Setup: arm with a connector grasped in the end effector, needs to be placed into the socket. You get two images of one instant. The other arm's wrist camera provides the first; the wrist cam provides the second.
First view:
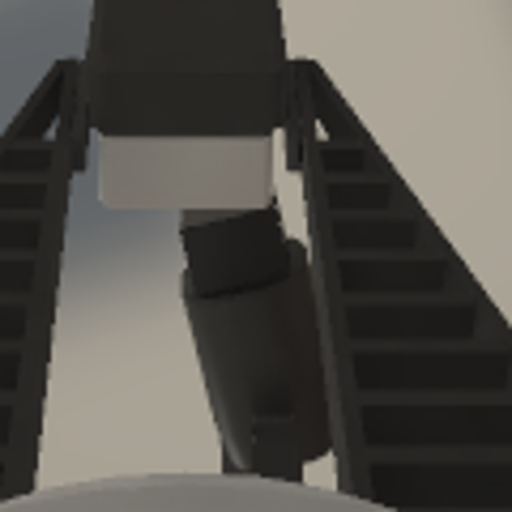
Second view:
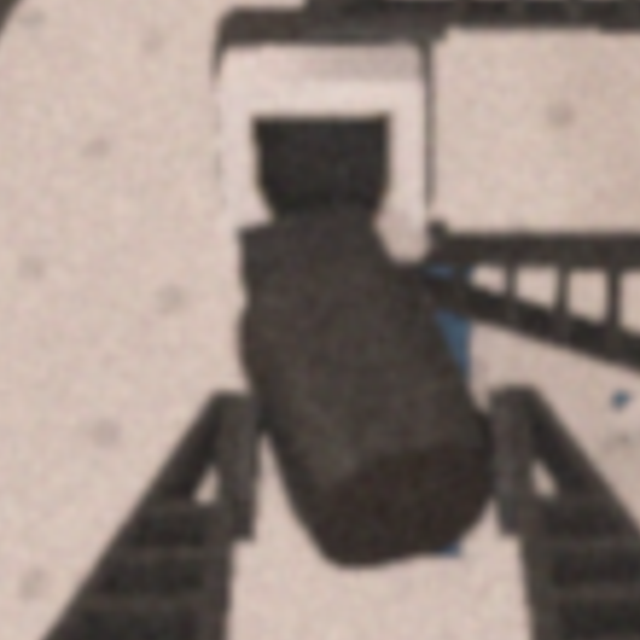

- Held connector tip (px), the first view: [227, 200]
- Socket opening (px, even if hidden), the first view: [186, 156]
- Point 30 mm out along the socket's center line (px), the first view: [186, 319]
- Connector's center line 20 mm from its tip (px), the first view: [258, 325]
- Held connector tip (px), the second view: [301, 259]
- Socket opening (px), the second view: [323, 174]
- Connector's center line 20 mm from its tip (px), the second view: [353, 382]
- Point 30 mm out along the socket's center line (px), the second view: [319, 302]
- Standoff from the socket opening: 10 mm
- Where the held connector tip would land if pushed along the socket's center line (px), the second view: [303, 220]
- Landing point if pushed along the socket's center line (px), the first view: [227, 145]

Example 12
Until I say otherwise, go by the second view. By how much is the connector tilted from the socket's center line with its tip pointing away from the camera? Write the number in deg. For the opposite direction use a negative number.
-13

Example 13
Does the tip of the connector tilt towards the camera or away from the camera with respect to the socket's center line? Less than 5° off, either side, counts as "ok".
Towards

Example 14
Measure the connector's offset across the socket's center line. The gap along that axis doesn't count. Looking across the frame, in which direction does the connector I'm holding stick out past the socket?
To the left.

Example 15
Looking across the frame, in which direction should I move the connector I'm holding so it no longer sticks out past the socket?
To the right.

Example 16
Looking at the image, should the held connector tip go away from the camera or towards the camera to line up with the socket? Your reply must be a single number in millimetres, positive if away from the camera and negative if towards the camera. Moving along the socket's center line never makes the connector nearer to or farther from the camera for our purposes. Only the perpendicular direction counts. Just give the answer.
-6

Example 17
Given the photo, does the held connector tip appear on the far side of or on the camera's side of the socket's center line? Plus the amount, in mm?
6 mm to the far side

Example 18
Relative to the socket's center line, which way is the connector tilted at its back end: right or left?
Right

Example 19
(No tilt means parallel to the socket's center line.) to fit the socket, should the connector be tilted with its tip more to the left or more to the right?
right
